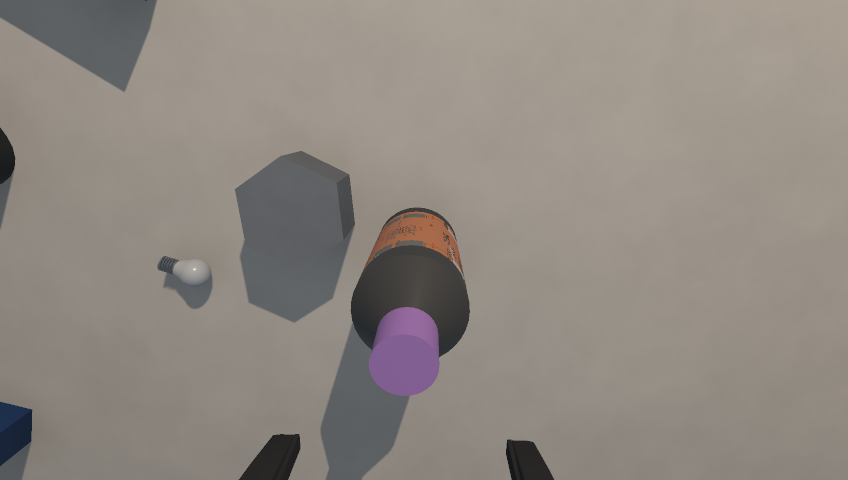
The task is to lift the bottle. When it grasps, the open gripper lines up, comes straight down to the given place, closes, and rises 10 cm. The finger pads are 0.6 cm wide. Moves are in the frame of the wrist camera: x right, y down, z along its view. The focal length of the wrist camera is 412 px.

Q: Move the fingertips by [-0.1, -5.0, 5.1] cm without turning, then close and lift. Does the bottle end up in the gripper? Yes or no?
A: No

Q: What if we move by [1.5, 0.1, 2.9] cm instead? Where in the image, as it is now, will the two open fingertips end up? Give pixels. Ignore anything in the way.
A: [362, 407] and [531, 411]

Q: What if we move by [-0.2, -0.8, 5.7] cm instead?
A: [333, 361] and [476, 365]
